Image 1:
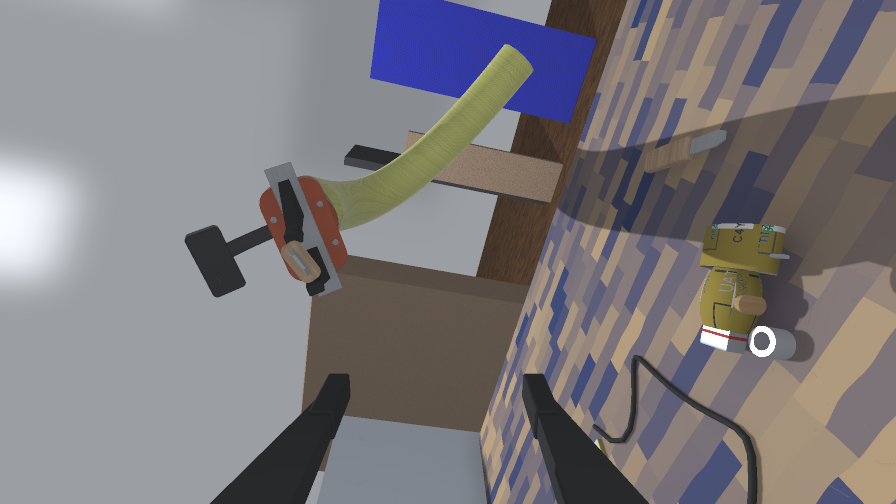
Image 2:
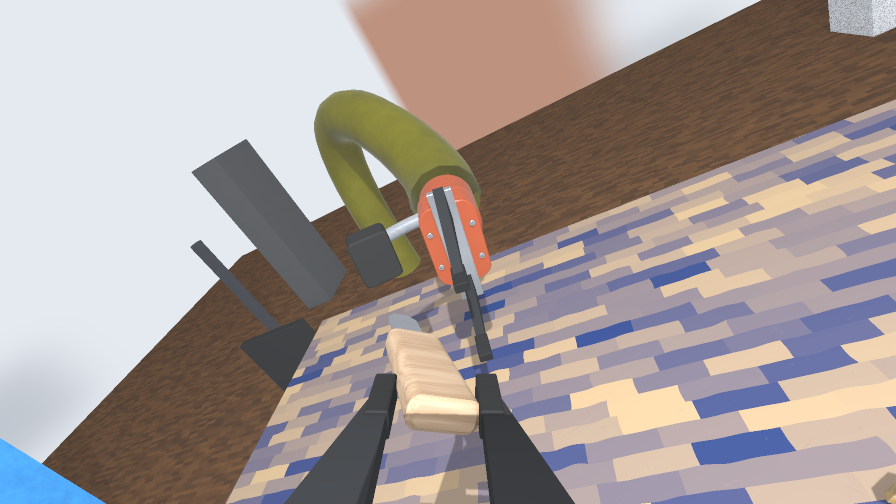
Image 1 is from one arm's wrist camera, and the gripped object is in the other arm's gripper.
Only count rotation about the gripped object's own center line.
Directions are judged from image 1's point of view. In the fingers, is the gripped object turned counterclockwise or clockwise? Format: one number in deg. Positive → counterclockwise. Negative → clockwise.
14
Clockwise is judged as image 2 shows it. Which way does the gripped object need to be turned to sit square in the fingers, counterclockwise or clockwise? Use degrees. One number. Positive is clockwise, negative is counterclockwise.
-14
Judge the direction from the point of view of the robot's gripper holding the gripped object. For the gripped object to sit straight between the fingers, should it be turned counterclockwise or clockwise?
counterclockwise
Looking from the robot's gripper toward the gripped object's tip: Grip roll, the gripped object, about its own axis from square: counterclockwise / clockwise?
clockwise
